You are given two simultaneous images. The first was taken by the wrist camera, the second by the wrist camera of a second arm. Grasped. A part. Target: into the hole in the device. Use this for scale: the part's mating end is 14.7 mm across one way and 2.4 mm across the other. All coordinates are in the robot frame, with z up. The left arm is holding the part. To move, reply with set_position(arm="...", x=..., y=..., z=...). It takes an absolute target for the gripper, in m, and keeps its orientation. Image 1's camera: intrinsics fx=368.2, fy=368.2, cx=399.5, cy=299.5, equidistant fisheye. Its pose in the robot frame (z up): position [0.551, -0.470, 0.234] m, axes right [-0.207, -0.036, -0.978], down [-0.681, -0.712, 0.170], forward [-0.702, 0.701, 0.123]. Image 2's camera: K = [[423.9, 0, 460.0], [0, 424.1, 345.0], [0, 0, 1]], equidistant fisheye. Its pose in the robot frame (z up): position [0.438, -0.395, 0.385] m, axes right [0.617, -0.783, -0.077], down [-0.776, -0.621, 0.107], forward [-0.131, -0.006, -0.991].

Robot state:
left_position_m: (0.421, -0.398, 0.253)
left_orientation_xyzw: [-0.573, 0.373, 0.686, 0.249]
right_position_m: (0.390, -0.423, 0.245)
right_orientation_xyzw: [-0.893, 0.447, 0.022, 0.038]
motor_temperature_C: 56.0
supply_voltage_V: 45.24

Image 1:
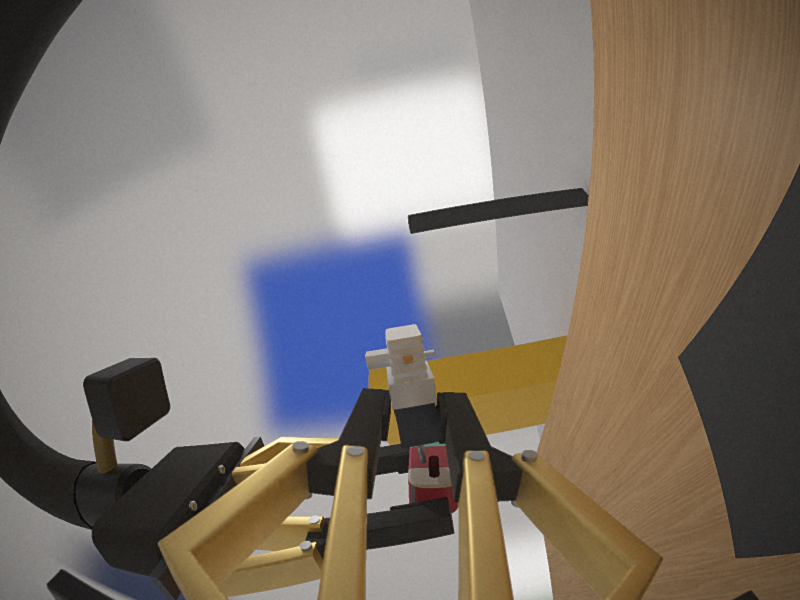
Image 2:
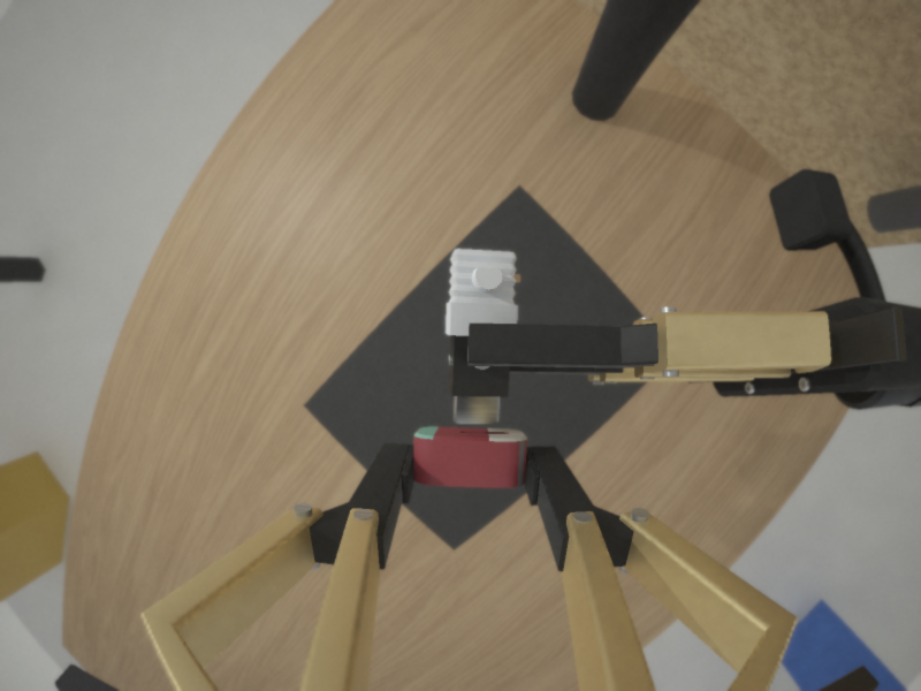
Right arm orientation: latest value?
[-0.893, 0.447, 0.022, 0.038]
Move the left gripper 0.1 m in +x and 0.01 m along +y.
set_position(arm="left", x=0.521, y=-0.388, z=0.253)
